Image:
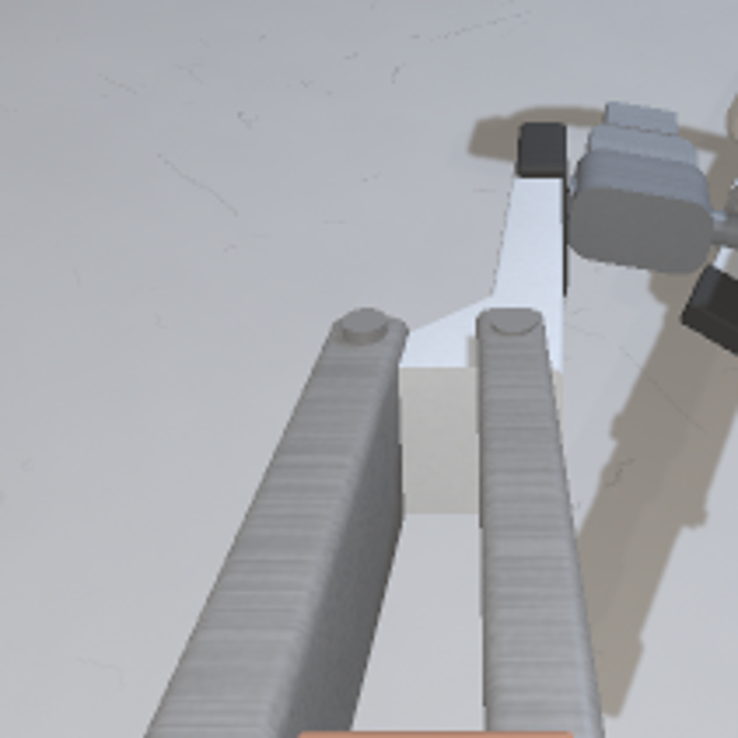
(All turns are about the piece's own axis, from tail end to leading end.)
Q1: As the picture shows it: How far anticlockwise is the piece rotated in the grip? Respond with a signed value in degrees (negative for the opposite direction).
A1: -9

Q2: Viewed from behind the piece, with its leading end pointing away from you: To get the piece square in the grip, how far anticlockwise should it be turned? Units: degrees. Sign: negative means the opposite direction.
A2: 9
